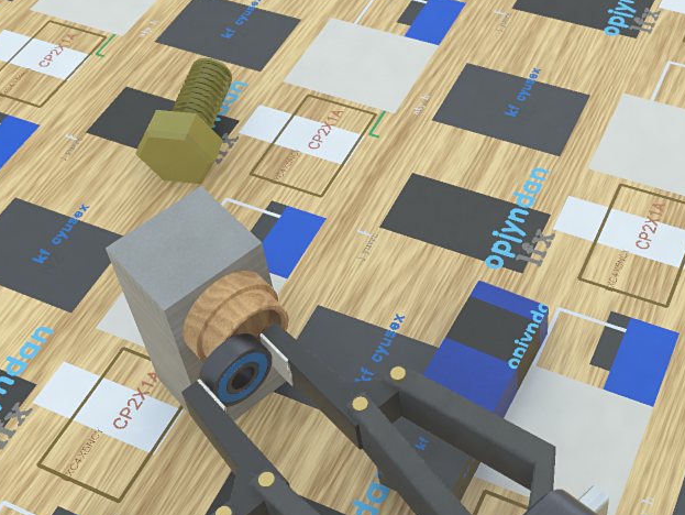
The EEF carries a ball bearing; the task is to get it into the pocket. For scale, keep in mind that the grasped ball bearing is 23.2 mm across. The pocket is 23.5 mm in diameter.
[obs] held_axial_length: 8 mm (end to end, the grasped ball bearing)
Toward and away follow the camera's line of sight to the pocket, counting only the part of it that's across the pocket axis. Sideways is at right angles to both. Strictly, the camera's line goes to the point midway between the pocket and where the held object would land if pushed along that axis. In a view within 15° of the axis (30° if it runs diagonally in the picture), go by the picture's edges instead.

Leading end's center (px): (229, 363)
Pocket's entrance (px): (254, 341)
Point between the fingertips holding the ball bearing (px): (233, 368)
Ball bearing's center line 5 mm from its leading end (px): (238, 372)
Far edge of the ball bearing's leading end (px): (242, 376)
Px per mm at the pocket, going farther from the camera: 1.7
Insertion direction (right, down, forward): [-0.67, -0.50, 0.55]
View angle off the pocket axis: 58 degrees
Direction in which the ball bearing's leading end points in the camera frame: [-0.67, -0.50, 0.55]
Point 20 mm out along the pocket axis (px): (292, 379)
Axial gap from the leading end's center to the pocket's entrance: 0.6 mm
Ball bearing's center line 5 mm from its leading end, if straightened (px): (238, 372)
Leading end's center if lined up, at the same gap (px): (255, 342)
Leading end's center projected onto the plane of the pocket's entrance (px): (227, 361)
